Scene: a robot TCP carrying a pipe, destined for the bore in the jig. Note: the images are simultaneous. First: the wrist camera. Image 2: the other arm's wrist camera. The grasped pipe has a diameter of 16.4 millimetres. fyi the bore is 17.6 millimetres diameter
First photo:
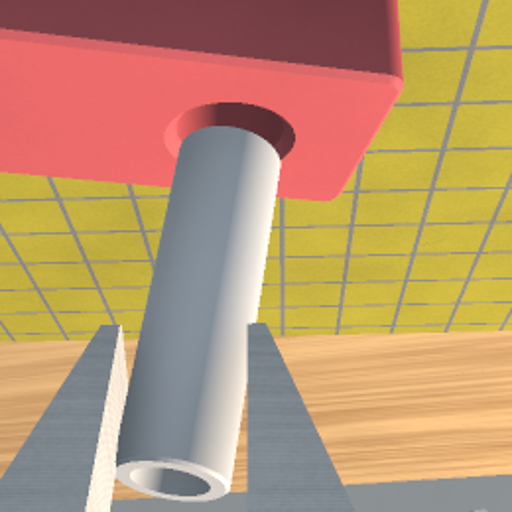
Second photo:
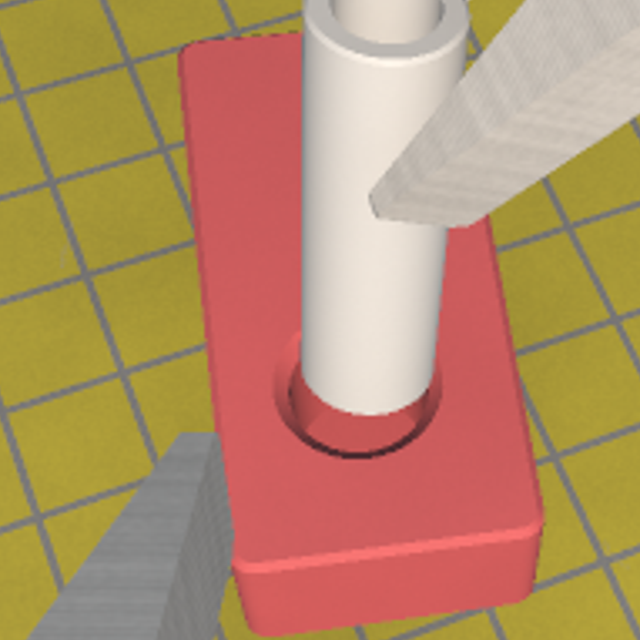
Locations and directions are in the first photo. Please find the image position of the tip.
(229, 159)
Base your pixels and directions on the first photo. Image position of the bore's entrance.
(229, 140)
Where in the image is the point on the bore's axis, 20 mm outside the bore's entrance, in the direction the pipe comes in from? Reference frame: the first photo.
(230, 251)
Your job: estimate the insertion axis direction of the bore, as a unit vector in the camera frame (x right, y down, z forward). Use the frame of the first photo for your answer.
[-0.01, -0.94, 0.33]
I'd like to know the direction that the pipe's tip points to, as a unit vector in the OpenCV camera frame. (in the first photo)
[0.14, -0.89, 0.44]
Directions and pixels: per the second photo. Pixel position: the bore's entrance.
(358, 383)
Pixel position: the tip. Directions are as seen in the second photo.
(367, 362)
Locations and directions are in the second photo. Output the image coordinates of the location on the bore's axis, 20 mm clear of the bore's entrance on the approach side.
(352, 300)
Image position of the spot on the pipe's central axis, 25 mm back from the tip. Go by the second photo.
(375, 220)
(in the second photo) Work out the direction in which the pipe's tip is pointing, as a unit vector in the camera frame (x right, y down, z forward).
[-0.12, 0.57, 0.81]
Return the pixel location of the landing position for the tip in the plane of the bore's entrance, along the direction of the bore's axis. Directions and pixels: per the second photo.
(368, 379)
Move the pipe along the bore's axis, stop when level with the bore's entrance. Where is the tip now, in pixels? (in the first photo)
(229, 135)
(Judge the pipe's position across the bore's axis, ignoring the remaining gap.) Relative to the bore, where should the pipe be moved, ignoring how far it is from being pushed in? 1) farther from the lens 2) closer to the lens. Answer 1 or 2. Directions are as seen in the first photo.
1
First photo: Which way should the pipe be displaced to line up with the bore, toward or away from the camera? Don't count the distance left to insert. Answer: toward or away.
away
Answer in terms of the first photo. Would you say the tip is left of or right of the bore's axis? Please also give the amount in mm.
0.0 mm
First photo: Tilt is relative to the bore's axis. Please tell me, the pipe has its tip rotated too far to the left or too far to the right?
Too far to the right.
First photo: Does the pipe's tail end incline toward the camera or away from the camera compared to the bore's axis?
toward
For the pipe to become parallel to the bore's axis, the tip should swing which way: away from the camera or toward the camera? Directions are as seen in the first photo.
toward
